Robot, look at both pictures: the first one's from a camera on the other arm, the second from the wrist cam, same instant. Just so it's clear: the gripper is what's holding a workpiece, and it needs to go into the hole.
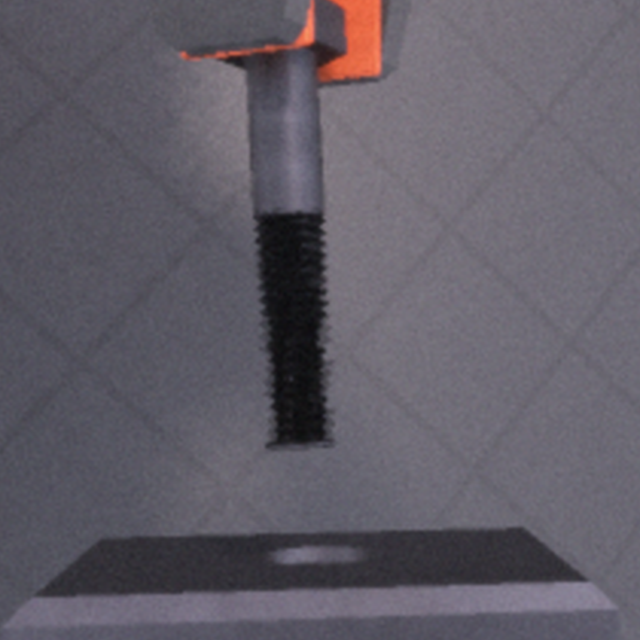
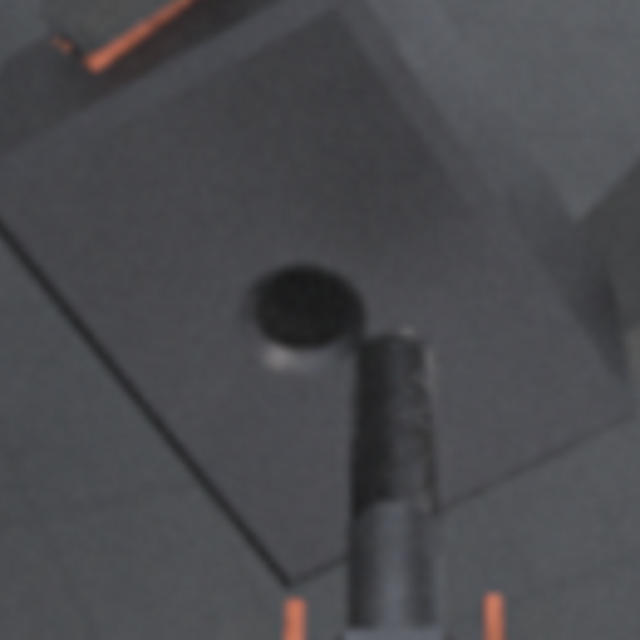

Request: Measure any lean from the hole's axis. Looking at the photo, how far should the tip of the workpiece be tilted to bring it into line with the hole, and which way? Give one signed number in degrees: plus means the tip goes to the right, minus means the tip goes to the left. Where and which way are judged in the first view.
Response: -2°
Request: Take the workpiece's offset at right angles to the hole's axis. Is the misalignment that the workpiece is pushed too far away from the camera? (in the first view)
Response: No
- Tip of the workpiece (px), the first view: (301, 447)
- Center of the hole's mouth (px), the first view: (317, 555)
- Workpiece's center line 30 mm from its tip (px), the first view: (282, 77)
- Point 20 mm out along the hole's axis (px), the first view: (314, 324)
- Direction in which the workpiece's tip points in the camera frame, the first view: [0.05, 1.00, -0.02]
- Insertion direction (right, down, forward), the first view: [0.01, 1.00, 0.01]
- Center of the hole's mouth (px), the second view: (302, 319)
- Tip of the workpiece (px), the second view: (394, 360)
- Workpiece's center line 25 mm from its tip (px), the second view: (395, 607)
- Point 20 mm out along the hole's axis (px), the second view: (292, 479)
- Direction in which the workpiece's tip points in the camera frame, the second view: [-0.07, -0.50, 0.86]
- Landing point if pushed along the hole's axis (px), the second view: (393, 288)
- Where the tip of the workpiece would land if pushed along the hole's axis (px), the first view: (303, 570)
